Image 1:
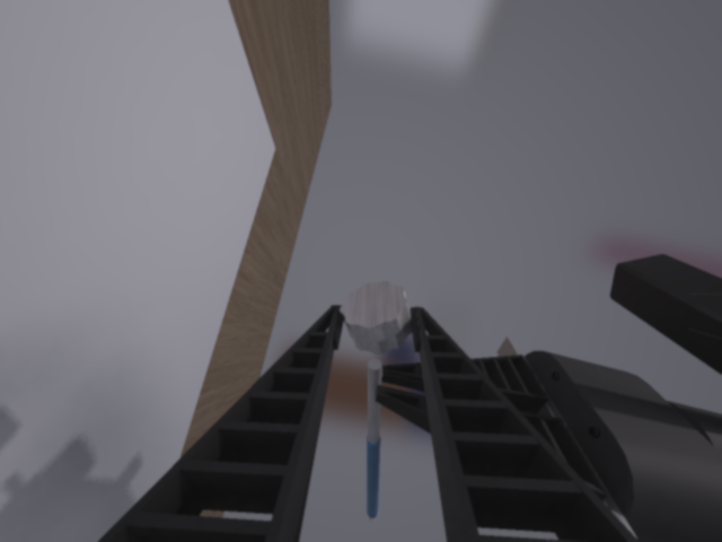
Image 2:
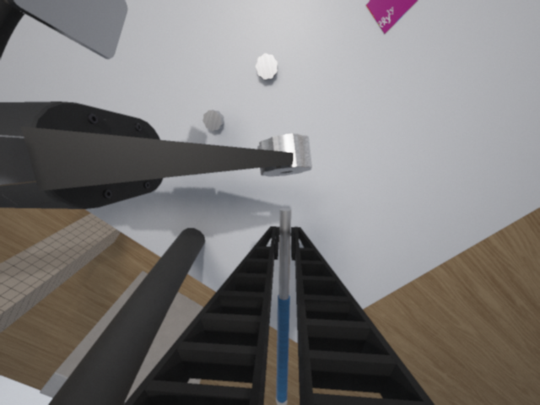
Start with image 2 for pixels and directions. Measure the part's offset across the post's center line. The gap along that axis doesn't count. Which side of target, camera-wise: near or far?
Near.

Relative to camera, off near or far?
Near

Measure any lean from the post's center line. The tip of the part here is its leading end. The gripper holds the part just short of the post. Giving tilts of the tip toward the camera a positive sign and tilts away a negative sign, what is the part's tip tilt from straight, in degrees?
+13°

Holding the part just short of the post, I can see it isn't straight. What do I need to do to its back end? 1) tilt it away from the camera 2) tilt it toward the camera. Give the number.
2

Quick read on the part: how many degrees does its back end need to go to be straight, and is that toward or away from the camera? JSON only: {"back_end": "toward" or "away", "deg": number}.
{"back_end": "toward", "deg": 13}

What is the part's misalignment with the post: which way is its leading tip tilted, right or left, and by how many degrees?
Right, 8 degrees
